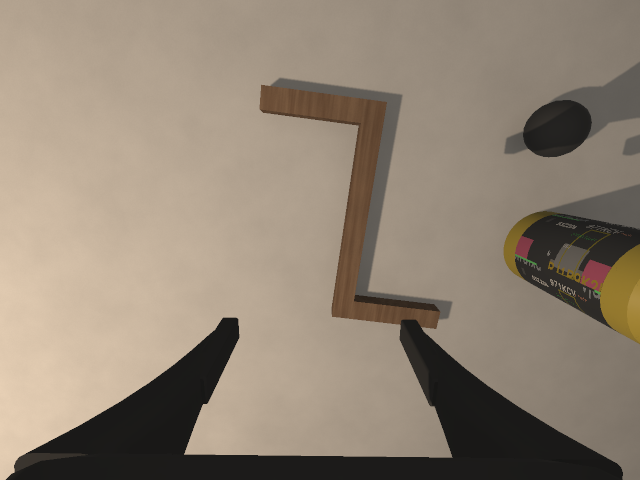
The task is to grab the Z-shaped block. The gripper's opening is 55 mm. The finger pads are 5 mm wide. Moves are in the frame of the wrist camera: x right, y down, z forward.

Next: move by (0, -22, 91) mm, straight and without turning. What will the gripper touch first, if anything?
Nothing
